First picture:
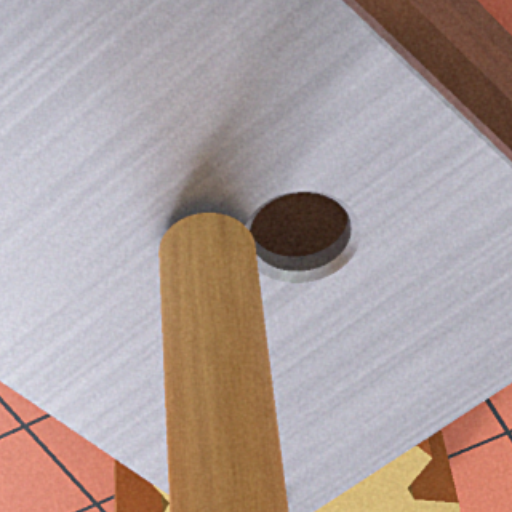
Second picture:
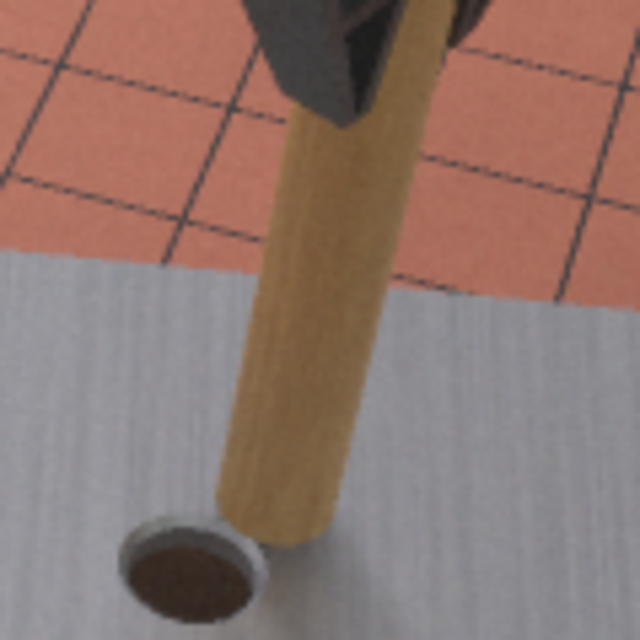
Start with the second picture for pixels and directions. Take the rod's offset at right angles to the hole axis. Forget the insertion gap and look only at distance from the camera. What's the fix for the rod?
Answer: Move it toward the camera.
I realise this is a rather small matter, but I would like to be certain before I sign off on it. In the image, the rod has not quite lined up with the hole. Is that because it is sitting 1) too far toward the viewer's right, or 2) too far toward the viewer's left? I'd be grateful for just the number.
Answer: 1
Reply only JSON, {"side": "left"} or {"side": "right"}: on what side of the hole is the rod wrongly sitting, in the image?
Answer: {"side": "right"}
